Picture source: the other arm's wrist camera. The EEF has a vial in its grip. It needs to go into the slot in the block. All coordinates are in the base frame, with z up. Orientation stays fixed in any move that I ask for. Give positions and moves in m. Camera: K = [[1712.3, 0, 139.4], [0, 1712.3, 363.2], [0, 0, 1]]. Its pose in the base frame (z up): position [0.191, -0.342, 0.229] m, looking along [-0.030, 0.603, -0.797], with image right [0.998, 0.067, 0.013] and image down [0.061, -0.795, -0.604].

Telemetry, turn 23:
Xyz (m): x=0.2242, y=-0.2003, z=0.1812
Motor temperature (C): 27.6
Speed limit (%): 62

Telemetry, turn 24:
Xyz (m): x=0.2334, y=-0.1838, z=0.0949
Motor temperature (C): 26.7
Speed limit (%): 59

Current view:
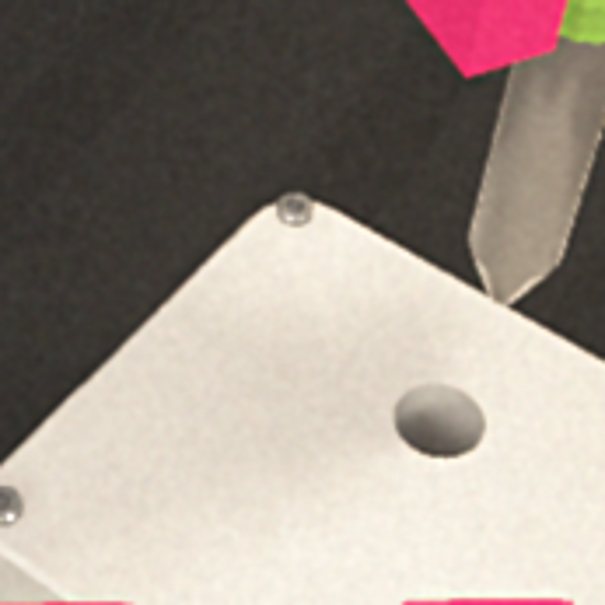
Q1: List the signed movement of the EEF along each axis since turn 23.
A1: x=0.0092, y=0.0165, z=-0.0863
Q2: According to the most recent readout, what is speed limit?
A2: 59%
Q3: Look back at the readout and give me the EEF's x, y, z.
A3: x=0.2334, y=-0.1838, z=0.0949
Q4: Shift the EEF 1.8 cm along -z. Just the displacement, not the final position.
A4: x=0.0000, y=0.0000, z=-0.0180
